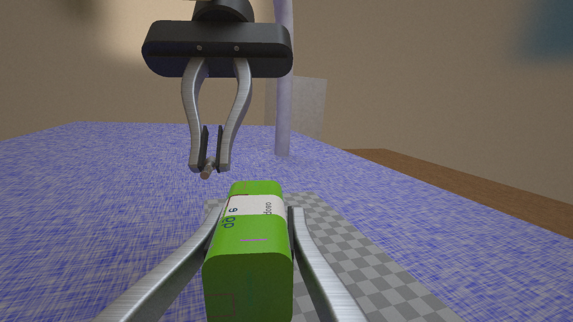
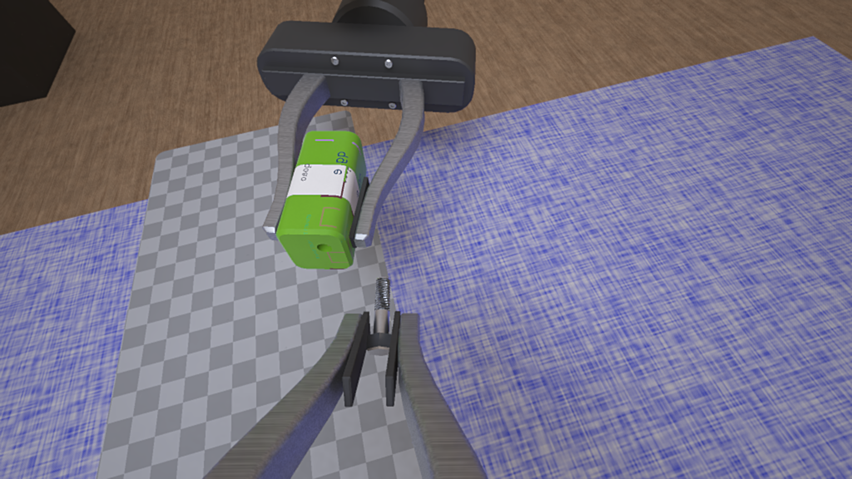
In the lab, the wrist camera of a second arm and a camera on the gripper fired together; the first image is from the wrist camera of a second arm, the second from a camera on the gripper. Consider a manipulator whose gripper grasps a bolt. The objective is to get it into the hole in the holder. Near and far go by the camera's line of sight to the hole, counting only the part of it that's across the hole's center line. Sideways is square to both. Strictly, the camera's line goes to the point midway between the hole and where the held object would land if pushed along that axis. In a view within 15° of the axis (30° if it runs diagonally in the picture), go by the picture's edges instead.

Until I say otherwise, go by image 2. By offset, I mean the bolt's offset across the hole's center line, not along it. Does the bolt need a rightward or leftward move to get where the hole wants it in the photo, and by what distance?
Leftward, 26.0 mm

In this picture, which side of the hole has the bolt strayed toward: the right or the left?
It has strayed toward the right.

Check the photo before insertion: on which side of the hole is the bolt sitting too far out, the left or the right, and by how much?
The right, 26.0 mm

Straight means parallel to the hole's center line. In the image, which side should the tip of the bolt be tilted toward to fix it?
Right

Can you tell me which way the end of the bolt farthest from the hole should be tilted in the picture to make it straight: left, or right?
Left

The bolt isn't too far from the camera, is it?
No, it isn't.

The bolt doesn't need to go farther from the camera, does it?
Yes, it does.
